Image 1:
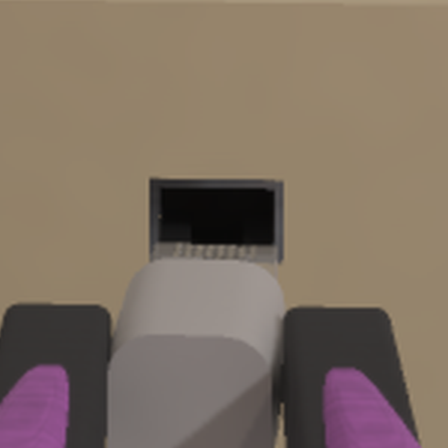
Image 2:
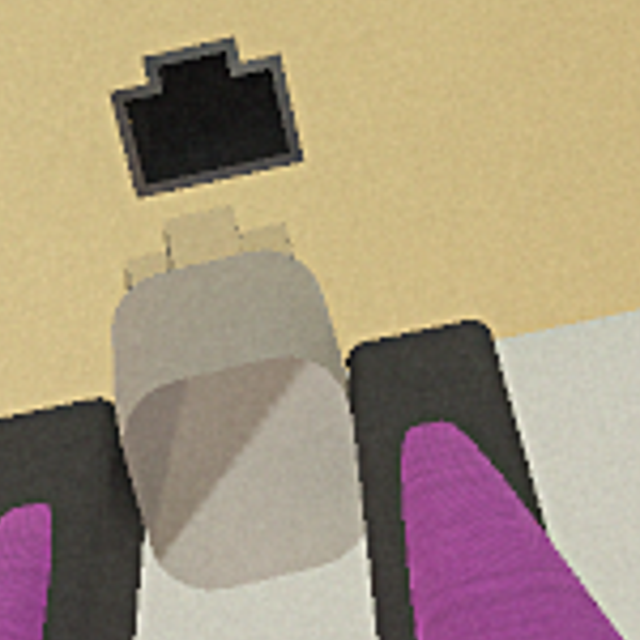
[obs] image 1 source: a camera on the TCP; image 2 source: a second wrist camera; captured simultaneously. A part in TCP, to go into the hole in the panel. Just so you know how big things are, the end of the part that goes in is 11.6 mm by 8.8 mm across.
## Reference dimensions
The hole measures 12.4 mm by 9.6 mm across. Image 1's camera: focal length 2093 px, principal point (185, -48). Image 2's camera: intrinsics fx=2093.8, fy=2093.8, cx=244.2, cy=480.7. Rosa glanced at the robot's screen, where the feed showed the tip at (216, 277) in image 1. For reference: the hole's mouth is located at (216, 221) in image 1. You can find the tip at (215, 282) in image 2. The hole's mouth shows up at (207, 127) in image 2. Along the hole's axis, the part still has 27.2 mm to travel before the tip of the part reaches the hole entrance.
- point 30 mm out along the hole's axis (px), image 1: (214, 323)
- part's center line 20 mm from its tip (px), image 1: (200, 357)
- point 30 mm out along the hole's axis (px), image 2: (205, 251)
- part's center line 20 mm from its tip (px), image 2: (233, 391)
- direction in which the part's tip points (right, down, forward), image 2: [-0.07, -0.43, 0.90]
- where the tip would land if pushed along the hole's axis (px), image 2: (215, 166)
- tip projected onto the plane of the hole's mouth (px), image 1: (218, 190)
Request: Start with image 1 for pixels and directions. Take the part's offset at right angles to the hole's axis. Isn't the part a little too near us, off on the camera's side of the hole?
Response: Yes
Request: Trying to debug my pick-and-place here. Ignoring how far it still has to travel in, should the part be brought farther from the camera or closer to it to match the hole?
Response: Farther
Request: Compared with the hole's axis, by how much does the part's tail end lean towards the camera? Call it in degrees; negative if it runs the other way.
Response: 0
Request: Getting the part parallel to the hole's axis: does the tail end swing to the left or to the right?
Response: right
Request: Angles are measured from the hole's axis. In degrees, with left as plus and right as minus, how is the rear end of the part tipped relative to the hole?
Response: +3°
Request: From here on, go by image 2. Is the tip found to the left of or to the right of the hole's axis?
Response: right
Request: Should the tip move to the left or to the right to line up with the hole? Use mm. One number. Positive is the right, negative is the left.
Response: -1
